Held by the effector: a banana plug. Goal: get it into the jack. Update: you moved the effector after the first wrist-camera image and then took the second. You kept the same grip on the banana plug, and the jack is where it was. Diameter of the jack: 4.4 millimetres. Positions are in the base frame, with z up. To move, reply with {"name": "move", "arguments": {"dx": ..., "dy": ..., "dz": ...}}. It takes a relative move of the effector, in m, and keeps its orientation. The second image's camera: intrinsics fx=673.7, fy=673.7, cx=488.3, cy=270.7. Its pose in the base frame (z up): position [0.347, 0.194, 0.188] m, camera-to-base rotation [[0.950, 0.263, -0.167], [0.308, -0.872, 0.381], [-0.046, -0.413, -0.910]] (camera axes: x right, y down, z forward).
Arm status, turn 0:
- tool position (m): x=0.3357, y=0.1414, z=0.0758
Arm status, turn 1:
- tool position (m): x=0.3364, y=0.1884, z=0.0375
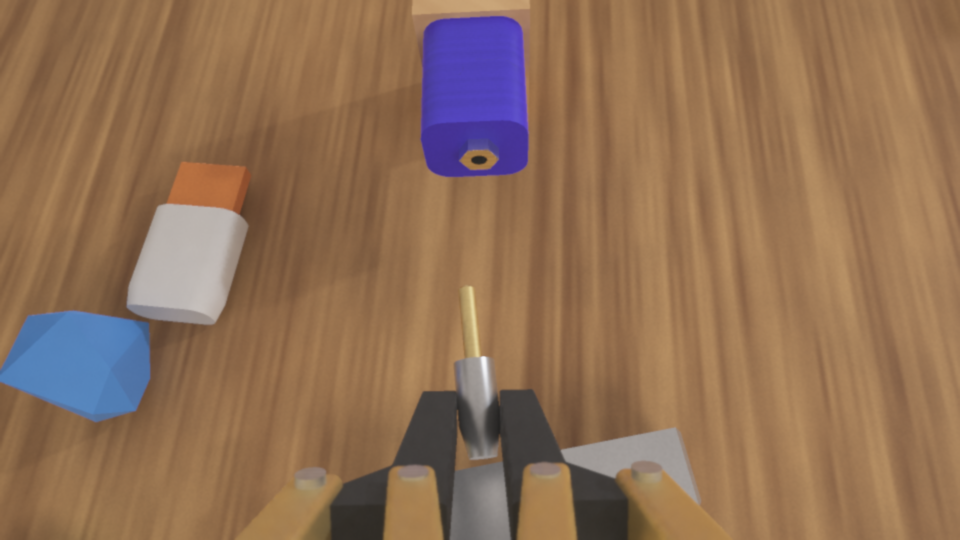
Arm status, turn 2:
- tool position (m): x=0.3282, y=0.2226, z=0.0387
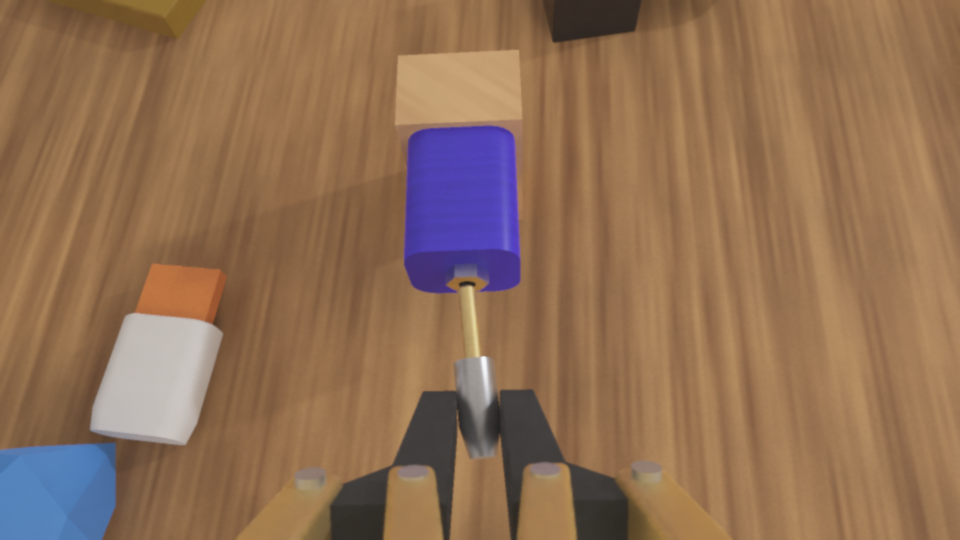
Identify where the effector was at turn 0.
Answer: x=0.3357, y=0.1414, z=0.0758
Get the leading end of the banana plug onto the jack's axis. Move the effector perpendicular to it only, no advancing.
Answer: {"name": "move", "arguments": {"dx": -0.0001, "dy": 0.0000, "dz": -0.0050}}
